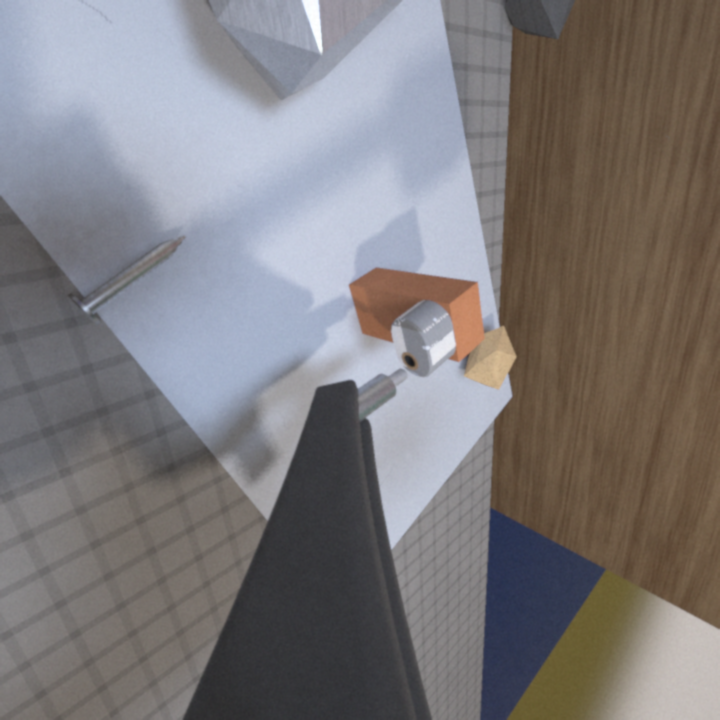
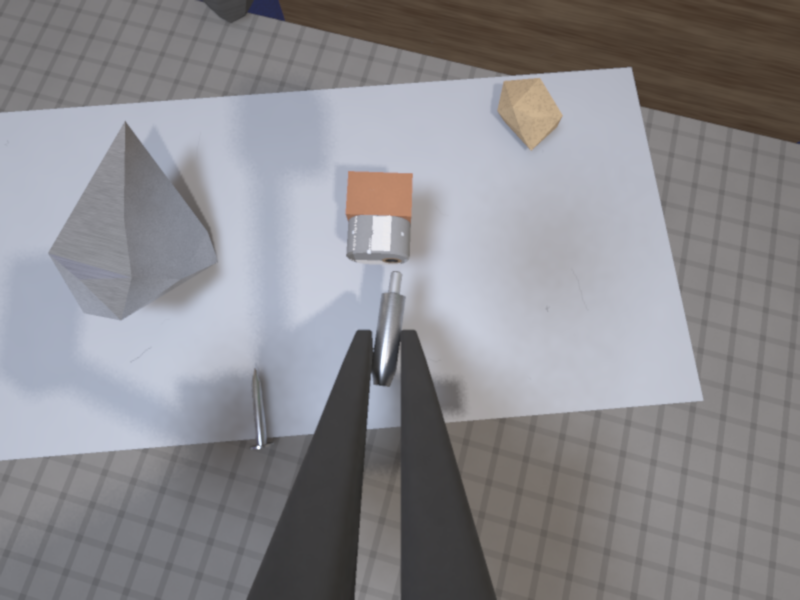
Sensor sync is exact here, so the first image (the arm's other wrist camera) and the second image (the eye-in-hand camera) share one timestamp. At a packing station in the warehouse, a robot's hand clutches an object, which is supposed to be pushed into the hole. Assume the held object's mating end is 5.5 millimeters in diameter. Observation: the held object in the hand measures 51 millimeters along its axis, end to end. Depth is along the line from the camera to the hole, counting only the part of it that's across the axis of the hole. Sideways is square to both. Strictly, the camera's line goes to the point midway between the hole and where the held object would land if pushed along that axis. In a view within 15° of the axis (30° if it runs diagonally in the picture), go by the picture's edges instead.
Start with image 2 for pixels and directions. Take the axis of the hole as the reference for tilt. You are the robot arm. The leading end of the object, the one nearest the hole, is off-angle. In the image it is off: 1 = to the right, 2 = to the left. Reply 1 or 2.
1
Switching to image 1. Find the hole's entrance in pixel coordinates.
(409, 361)
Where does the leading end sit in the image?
(403, 373)
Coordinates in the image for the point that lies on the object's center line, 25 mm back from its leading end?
(362, 402)
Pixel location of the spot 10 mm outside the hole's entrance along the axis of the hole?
(394, 373)
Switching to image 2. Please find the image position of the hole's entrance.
(391, 260)
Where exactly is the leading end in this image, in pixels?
(396, 272)
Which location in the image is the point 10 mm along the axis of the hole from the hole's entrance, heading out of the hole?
(390, 281)
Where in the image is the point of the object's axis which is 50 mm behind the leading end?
(381, 383)
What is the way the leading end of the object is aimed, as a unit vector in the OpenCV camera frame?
[0.13, -0.98, 0.18]
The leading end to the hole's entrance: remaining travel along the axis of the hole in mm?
5.4 mm
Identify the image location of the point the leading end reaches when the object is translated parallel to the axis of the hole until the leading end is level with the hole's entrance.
(397, 260)
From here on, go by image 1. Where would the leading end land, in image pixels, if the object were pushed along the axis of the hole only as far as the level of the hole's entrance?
(412, 366)
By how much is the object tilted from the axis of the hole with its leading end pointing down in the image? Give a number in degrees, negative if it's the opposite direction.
3.8
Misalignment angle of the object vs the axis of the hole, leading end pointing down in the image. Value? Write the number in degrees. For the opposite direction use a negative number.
3.8
